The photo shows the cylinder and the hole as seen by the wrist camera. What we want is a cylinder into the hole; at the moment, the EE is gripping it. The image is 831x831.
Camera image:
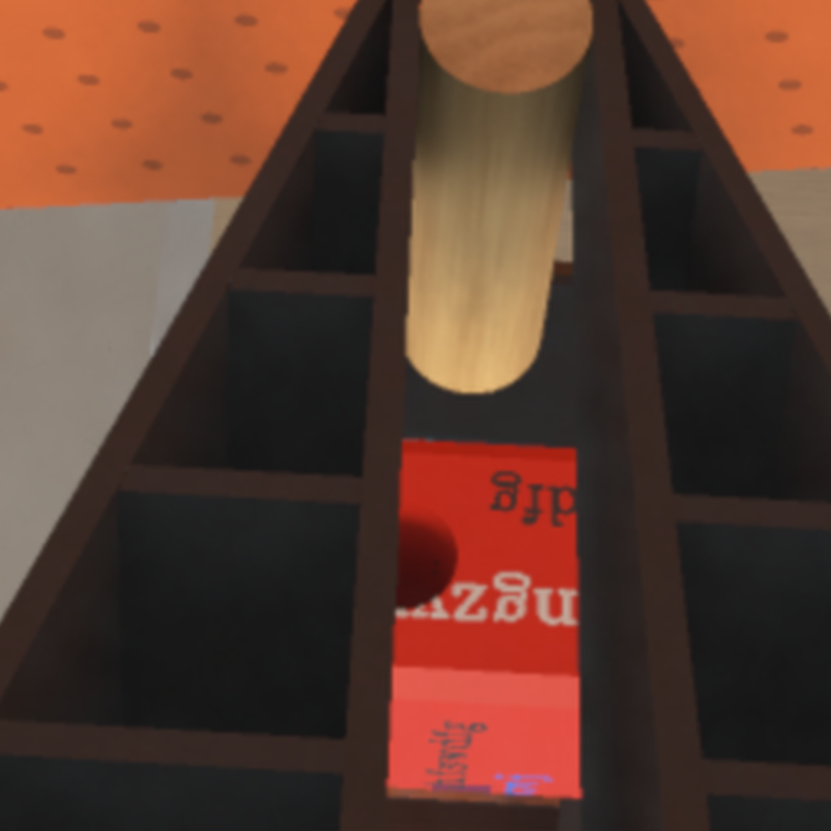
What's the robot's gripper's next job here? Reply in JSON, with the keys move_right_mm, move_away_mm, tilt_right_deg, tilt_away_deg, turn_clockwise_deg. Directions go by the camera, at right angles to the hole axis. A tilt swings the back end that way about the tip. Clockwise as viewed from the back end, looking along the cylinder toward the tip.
{"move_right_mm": -3.9, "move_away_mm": 5.4, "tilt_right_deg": 0, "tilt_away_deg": 0, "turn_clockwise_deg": 0}

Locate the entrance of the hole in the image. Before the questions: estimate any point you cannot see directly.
(400, 555)

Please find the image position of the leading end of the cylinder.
(470, 328)

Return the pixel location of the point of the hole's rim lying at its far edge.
(405, 501)

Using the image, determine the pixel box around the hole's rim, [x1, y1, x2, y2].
[343, 501, 457, 609]

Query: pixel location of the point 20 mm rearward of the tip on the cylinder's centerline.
(486, 194)

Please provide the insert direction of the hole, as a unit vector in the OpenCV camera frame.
[-0.02, 0.49, 0.87]

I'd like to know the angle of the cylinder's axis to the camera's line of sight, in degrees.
25°

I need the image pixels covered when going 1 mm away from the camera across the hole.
10.5

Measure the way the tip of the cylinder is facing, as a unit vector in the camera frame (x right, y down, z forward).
[-0.02, 0.49, 0.87]

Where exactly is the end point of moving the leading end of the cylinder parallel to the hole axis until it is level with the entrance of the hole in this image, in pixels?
(437, 616)

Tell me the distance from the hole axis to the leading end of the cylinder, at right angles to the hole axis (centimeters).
0.66 cm
